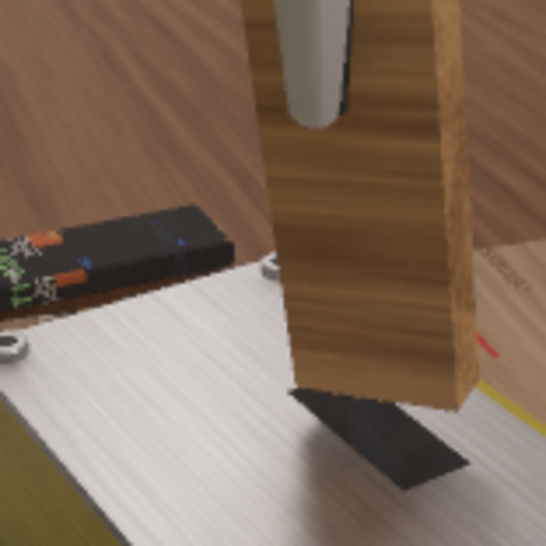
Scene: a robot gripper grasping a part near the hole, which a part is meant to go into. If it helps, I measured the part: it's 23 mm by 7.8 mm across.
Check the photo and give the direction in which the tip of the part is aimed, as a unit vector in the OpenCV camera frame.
[0.14, 0.84, 0.53]

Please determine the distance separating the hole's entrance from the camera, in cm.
17.3 cm

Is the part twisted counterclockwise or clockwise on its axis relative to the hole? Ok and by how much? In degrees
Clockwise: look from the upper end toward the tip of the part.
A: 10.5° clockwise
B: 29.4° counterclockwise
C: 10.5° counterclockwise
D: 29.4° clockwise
B

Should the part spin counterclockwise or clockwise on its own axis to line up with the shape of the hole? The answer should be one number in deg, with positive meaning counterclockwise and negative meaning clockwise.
-29.4

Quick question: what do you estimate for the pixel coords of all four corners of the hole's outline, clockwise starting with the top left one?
(285, 391), (351, 368), (472, 463), (403, 491)

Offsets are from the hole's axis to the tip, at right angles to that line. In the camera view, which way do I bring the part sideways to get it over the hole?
To the left

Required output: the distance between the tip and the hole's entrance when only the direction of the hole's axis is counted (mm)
6.2 mm

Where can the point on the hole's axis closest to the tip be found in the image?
(378, 387)

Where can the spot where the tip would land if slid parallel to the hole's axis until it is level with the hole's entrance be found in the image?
(382, 424)

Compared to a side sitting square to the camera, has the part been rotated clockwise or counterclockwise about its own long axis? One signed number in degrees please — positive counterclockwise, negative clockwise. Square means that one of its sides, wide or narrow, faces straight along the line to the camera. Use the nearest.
-26.1

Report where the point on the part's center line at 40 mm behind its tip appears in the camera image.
(357, 92)

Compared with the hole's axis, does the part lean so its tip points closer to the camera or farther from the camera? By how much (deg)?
closer, 1.2°

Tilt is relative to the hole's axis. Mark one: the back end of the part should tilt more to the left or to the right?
right

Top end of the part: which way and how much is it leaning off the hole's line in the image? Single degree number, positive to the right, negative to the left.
-9.0°

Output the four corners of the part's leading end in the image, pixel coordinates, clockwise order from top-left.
(320, 359), (479, 382), (458, 414), (295, 388)

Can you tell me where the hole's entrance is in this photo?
(375, 426)

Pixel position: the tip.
(386, 385)
